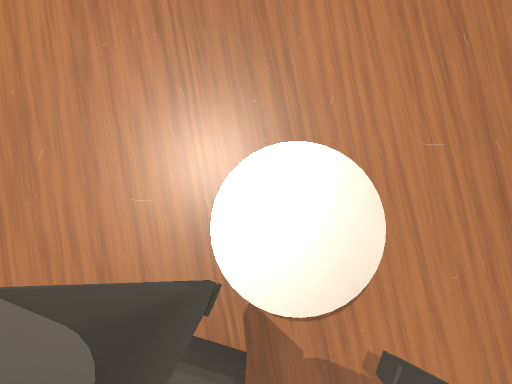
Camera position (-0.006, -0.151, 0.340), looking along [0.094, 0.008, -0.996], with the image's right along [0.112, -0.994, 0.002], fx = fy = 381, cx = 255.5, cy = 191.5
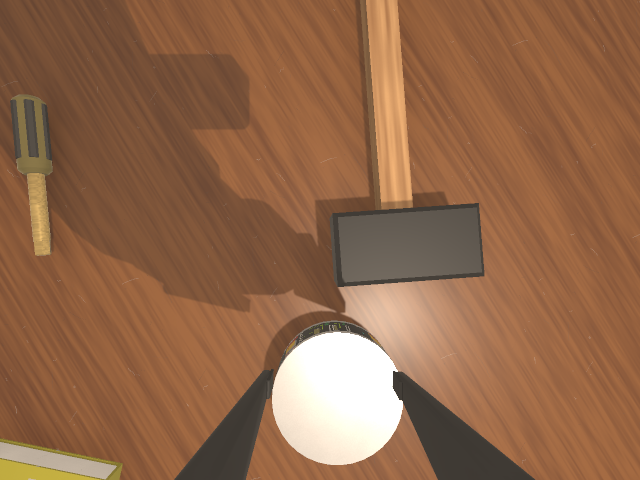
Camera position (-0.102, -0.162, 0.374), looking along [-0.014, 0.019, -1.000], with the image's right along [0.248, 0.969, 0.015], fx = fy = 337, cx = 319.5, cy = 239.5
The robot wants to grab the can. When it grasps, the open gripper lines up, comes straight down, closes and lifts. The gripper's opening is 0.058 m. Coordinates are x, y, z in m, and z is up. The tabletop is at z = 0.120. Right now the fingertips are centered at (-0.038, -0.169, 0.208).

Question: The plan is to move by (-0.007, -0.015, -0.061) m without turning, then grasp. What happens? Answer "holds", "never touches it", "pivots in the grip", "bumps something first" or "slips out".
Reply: bumps something first
